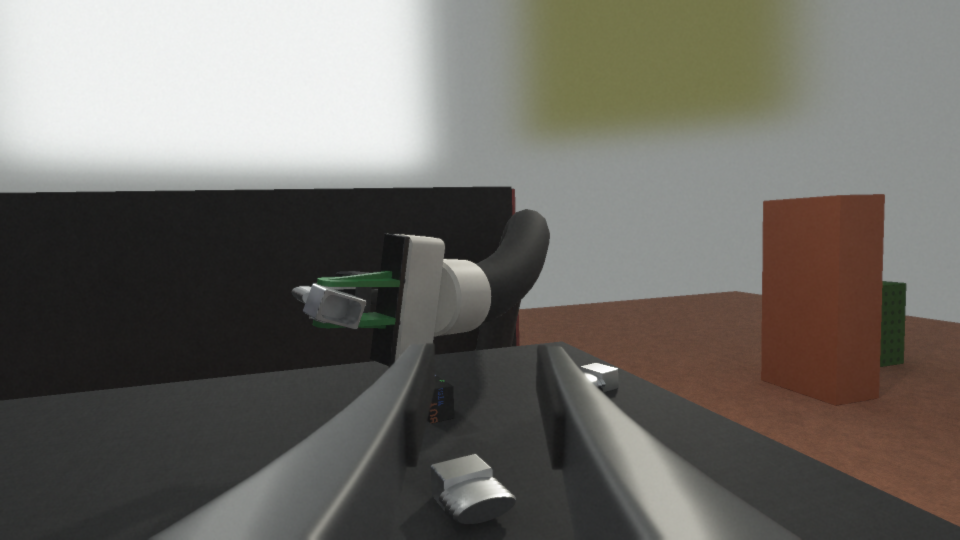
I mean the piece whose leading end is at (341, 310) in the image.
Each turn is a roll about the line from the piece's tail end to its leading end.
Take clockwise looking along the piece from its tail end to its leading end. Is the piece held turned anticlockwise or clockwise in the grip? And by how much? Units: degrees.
14° anticlockwise

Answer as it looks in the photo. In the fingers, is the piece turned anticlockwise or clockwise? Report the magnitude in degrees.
14° clockwise

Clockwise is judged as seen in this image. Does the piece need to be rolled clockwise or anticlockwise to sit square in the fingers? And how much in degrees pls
14° anticlockwise
